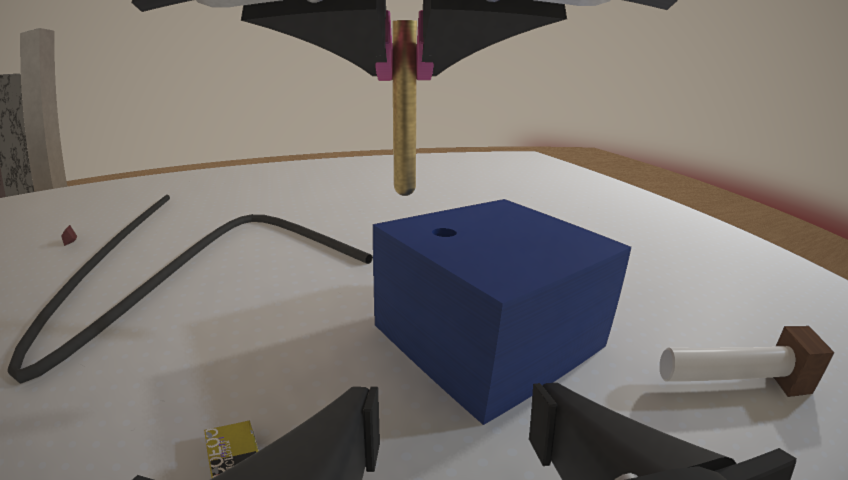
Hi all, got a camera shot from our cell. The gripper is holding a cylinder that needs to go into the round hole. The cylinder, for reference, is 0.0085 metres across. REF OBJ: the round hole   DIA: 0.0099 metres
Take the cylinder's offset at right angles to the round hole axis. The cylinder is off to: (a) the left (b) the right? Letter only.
a

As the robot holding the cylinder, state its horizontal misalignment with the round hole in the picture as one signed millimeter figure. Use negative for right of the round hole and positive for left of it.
+15.9 mm

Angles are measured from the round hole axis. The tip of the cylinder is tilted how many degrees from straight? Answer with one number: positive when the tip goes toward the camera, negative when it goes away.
-3.2°

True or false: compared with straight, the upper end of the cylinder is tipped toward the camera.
True

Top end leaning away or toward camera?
toward
